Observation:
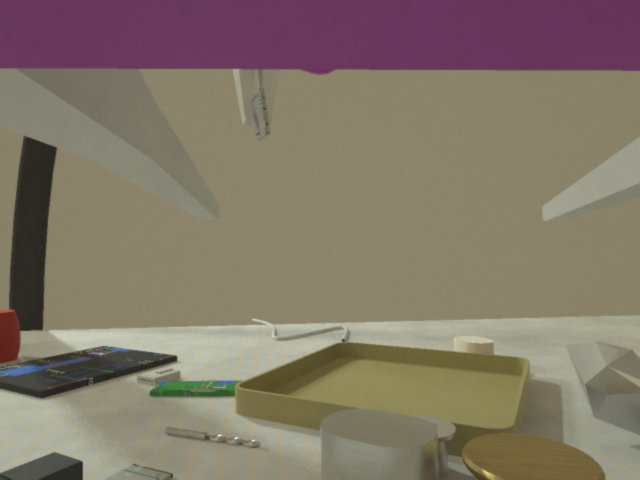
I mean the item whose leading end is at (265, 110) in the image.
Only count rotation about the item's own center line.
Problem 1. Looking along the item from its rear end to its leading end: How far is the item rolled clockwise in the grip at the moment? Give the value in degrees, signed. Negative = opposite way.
+19
